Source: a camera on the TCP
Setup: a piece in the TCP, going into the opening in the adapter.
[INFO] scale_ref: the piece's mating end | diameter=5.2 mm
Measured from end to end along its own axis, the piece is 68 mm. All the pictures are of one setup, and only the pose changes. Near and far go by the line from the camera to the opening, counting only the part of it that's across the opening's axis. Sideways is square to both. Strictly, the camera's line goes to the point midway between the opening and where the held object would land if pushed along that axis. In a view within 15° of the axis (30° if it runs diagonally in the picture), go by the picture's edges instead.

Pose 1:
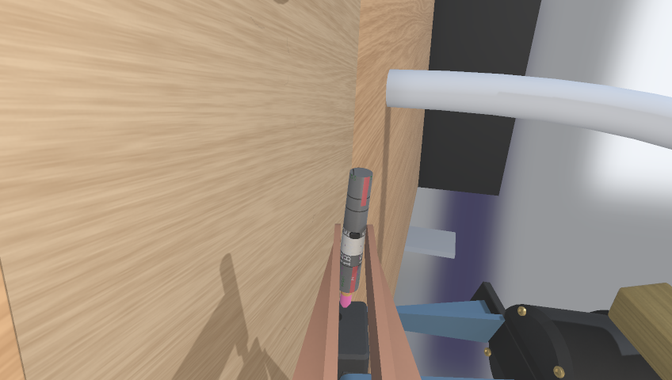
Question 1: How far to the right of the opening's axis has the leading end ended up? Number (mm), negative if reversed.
4
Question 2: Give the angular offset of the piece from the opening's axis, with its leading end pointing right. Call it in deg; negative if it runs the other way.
-4.0
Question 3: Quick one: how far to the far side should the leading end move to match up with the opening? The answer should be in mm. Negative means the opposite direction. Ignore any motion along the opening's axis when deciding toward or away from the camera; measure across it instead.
1

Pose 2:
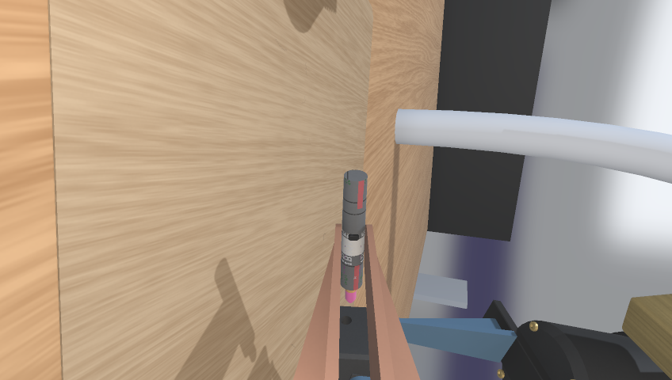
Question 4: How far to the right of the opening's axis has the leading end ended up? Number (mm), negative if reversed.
2
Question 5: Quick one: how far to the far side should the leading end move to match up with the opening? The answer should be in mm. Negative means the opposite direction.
-1

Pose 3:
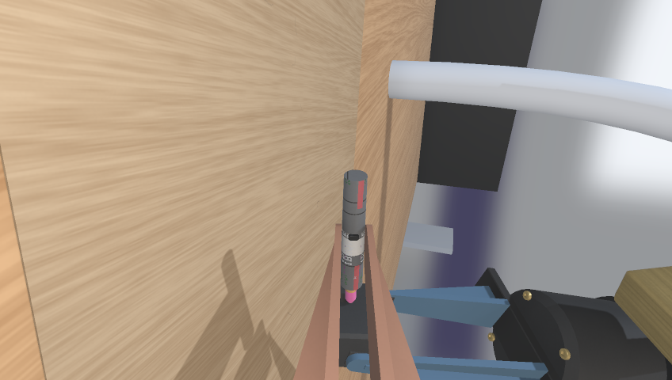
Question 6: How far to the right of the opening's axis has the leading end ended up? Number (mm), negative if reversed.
3
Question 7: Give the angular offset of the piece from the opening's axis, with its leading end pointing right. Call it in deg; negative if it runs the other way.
0.7
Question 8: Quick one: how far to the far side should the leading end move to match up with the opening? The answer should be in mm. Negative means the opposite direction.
2

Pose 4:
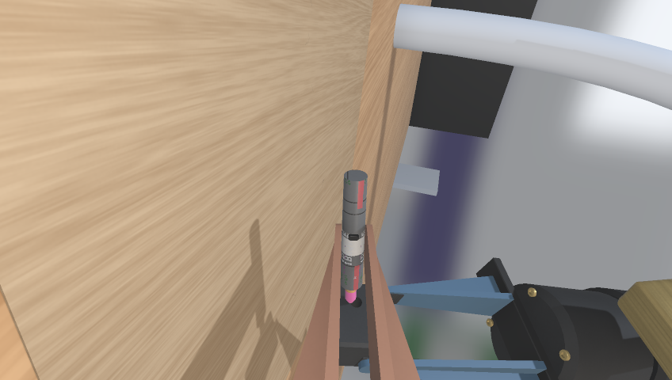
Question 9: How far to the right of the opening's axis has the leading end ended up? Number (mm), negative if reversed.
-3
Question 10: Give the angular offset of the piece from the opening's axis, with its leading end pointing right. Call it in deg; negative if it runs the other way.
5.8

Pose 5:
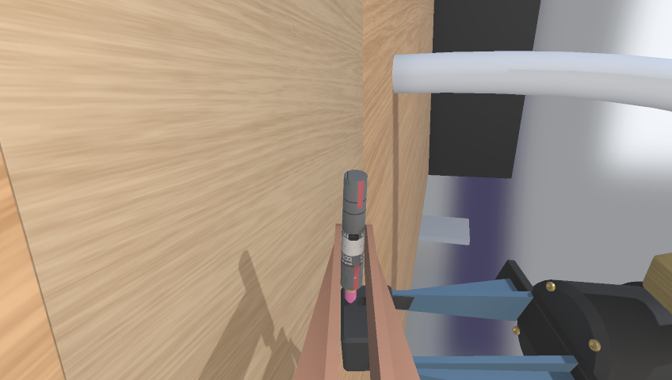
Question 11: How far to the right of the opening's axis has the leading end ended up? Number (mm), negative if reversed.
-5
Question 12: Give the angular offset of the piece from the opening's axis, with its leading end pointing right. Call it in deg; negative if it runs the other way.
-3.8
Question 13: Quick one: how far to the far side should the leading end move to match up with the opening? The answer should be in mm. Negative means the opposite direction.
0

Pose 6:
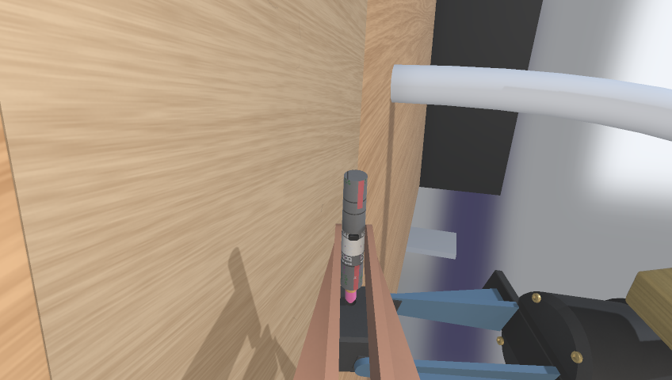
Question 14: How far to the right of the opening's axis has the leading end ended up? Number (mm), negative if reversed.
0
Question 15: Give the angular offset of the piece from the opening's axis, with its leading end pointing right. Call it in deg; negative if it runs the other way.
0.0
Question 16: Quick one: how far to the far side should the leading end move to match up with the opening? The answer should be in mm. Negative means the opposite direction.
0

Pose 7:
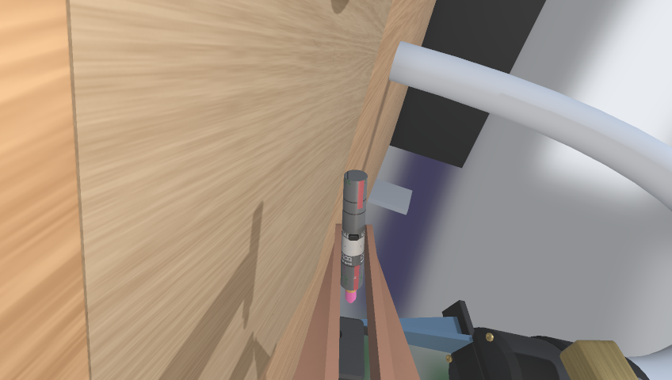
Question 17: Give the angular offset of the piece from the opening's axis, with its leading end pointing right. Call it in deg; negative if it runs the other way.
15.4
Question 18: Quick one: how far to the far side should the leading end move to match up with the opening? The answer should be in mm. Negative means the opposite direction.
-3
